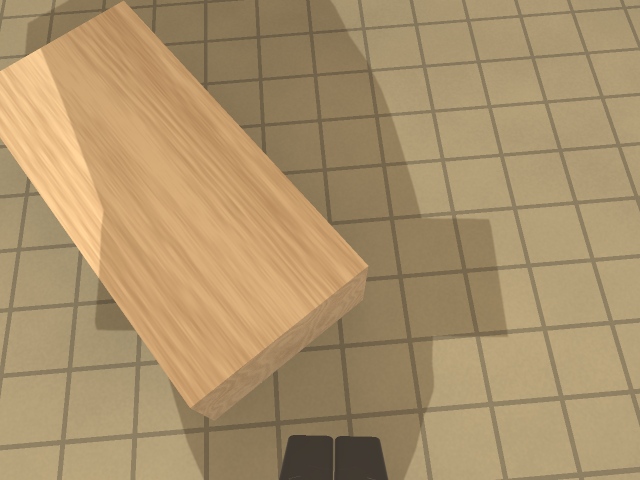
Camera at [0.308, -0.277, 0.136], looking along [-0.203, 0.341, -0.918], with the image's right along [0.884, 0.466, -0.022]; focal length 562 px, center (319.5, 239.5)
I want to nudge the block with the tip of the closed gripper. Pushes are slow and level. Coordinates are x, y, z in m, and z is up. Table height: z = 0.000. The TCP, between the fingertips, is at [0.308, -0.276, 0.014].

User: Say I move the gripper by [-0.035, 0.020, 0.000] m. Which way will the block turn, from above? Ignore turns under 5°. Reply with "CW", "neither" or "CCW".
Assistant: neither

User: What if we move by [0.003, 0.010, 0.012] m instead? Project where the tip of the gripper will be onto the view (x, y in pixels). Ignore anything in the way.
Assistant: [372, 436]
